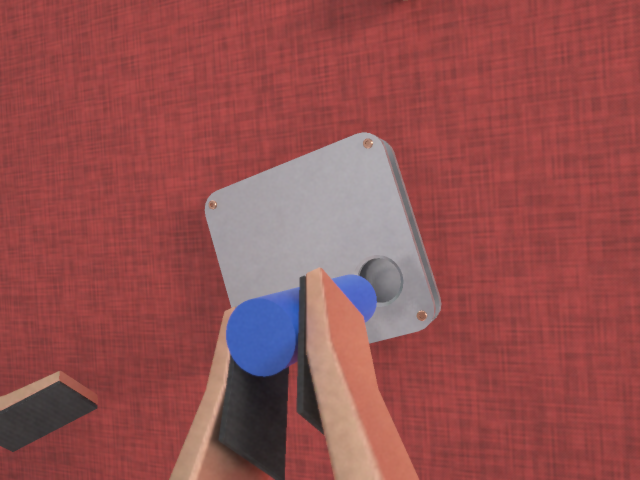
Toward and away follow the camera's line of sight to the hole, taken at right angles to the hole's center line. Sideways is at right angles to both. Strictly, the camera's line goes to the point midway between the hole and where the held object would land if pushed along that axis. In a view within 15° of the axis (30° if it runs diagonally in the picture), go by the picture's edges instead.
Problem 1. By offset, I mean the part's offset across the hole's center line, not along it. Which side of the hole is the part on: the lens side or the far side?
the lens side

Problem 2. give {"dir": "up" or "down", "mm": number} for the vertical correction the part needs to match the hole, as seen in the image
{"dir": "up", "mm": 3}

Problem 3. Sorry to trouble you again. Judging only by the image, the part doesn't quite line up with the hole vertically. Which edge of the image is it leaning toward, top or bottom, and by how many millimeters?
Bottom, 3 mm
